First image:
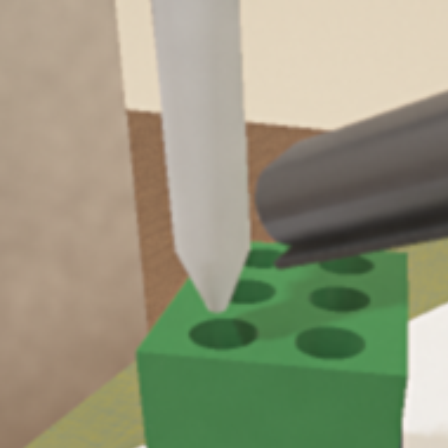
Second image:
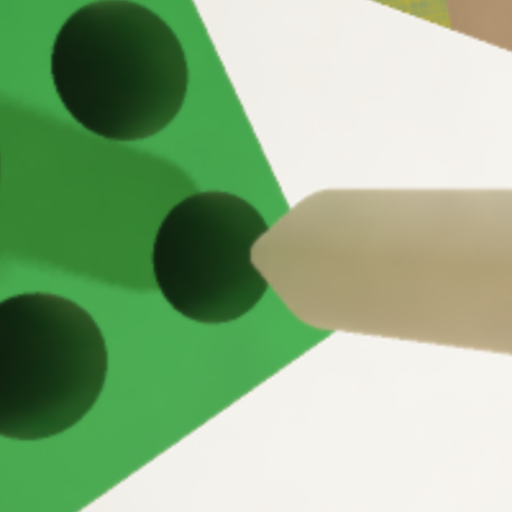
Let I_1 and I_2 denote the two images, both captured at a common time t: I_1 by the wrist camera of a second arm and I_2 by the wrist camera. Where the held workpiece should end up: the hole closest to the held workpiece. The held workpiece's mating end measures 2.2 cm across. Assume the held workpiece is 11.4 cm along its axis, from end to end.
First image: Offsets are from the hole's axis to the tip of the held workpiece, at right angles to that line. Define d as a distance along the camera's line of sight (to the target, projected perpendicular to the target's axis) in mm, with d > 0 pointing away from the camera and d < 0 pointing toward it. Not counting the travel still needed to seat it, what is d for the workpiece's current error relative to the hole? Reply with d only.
-2.9
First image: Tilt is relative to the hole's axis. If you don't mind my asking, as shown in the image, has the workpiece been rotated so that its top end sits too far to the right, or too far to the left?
Its top end sits 1.8° too far to the left.
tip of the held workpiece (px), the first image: (217, 308)
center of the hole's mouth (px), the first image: (224, 333)
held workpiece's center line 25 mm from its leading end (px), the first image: (211, 229)
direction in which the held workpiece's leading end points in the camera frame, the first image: [0.01, 0.86, 0.52]
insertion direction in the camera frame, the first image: [-0.02, 0.86, 0.51]
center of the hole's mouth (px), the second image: (215, 257)
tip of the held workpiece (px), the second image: (265, 254)
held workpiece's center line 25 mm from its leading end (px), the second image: (354, 260)
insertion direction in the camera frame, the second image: [-0.71, -0.02, 0.70]
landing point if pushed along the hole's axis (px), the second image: (233, 253)
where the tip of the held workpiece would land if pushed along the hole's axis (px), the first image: (218, 337)
